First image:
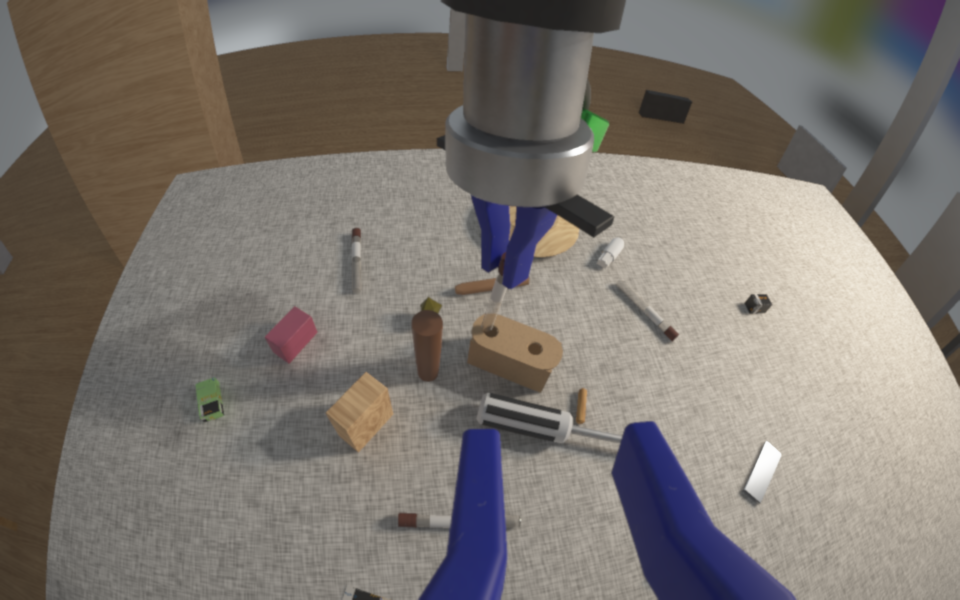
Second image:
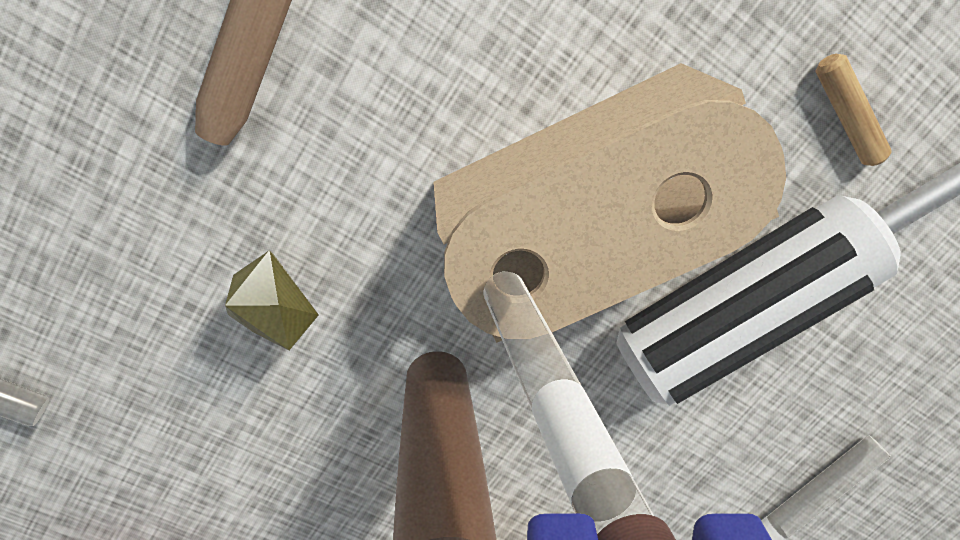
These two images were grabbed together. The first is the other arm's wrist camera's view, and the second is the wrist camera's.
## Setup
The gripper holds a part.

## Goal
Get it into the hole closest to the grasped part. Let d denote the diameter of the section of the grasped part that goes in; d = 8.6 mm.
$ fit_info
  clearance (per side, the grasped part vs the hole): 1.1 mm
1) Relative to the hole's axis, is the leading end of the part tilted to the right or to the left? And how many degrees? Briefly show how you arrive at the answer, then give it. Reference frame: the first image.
Leading end at [486, 327]
50 mm back along its center line: [499, 289]
If it were straight, that would be at [494, 284]
The difference has a component of 5.9 px to the right
At about 1.52 px/mm, that's 5.9 / 1.52 = 3.9 mm
Its back end leans asin(3.9 / 50) = 4° that way, so its leading end points to the left
Answer: left, 4°
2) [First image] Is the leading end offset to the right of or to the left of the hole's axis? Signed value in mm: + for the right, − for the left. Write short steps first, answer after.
Leading end at [486, 327], hole at [490, 331]
Gap along the axis ≈ 2.4 mm
Pushed straight in, it lands at [486, 329]
Its miss has a component of 5.0 px to the left
Scale that way ≈ 1.32 px/mm
Offset = 5.0 / 1.32 = 3.8 mm
Answer: -3.8
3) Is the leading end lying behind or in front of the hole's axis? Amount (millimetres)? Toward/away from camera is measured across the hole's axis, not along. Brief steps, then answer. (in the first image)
The first image: leading end at [486, 327], hole at [490, 331]
The second image: leading end at [503, 288], hole at [519, 276]
Let g be the gap along the axis, d the offset away from the first image's camera, and s the offset to the right in the first image
s ≈ -3.8 mm
In the first image it looks 2.2 mm out along the axis: 0.57 g + 0.82 d + 0.01 s = 2.2
In the second image it looks 1.4 mm out along the axis: 0.44 g - 0.84 d - 0.31 s = 1.4
Solving: g = 2.5 mm, d = 1.0 mm
Answer: behind, 1.0 mm
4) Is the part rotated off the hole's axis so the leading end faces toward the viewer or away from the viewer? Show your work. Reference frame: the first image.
If it were straight, the part would be seen about 35° from end-on
It's seen about 32° from end-on
Its back end leans 35 - 32 = 3° toward the viewer, so its leading end points away from the viewer
Answer: away
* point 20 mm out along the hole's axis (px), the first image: [494, 315]
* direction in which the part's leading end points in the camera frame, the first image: [-0.15, 0.56, 0.81]
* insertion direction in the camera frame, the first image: [-0.09, 0.63, 0.77]
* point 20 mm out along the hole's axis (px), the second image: [533, 322]
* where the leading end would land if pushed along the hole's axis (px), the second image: [501, 283]
